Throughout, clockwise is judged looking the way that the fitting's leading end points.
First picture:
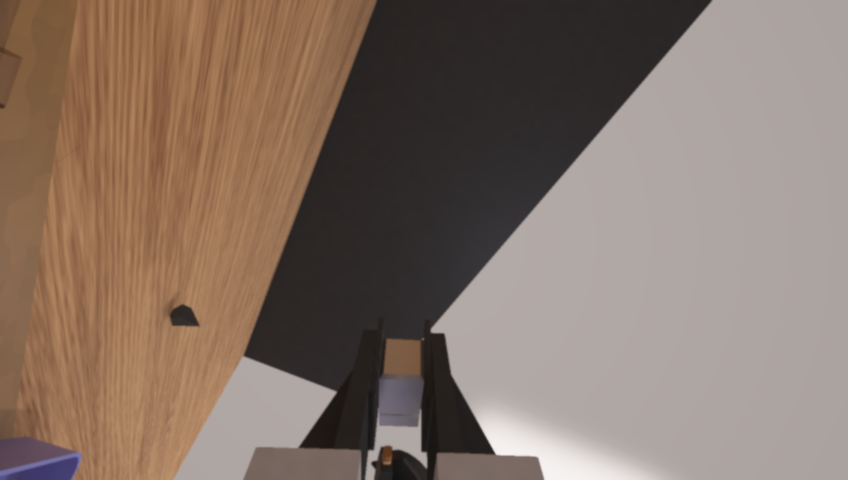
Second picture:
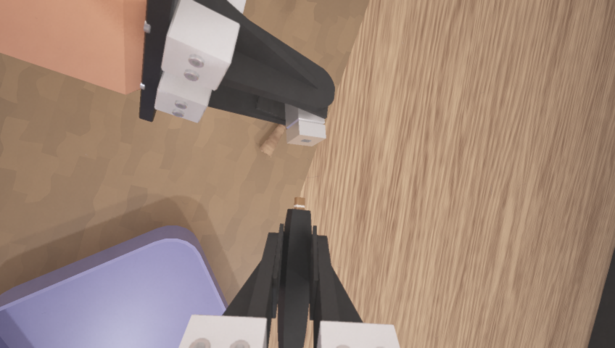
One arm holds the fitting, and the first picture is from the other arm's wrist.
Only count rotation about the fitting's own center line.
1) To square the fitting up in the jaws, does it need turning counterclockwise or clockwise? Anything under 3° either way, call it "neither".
Counterclockwise
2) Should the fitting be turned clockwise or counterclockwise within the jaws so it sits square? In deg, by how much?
Counterclockwise, 31.8°
